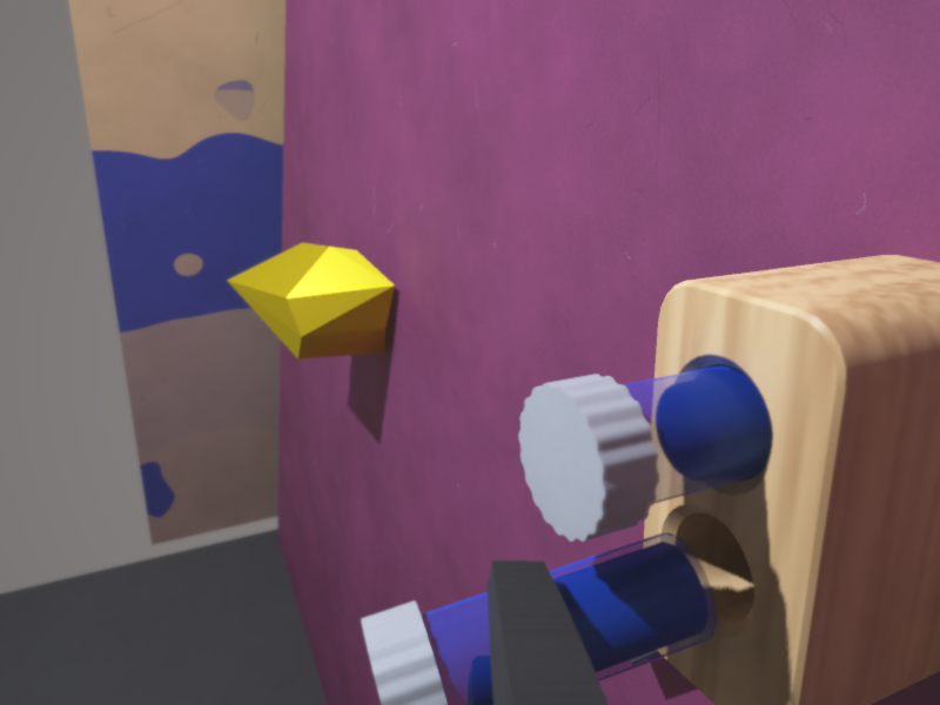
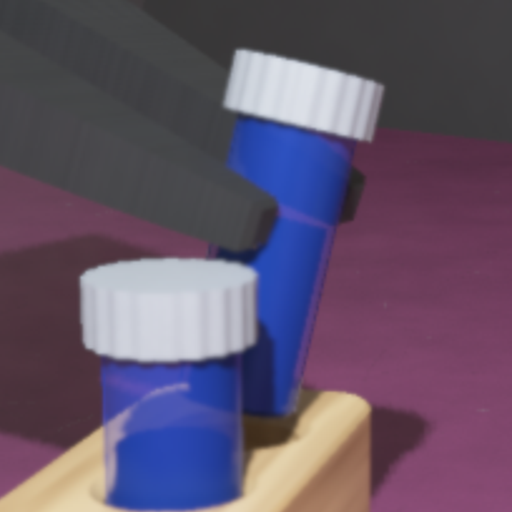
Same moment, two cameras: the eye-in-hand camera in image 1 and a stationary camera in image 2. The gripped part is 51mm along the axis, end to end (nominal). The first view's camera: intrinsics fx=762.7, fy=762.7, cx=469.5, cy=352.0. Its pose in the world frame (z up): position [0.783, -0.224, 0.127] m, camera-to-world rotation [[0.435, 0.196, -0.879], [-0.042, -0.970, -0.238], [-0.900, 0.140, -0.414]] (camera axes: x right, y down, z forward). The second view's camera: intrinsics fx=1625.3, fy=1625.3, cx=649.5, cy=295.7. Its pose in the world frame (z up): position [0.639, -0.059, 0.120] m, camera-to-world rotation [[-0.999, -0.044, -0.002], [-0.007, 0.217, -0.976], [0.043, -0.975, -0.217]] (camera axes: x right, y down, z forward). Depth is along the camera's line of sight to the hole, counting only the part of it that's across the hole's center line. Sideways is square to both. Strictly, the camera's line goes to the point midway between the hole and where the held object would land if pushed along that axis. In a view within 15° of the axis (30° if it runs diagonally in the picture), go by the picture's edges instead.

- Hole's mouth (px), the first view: x=703, y=570
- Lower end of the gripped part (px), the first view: x=689, y=583
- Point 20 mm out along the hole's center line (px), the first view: x=601, y=604
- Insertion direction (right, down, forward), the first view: [0.90, -0.14, 0.41]
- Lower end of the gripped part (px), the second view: x=235, y=404
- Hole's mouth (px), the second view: x=237, y=429
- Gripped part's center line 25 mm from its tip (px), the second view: x=272, y=239
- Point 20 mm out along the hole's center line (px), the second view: x=236, y=297
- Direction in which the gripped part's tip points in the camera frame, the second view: [-0.23, 0.97, 0.05]
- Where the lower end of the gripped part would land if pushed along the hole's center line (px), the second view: x=235, y=426
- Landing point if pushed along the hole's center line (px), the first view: x=706, y=577
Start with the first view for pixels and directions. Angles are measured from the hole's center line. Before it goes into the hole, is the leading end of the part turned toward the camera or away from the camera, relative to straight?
toward
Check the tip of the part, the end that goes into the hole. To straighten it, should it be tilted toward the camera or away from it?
Away from it
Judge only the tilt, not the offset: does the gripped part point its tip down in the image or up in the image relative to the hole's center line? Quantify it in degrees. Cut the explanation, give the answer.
0.8° up
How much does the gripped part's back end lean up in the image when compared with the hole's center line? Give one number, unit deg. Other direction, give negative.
-0.8
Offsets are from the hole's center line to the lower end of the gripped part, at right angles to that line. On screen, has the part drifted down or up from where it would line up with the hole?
Down
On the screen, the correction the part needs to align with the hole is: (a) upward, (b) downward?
(a) upward
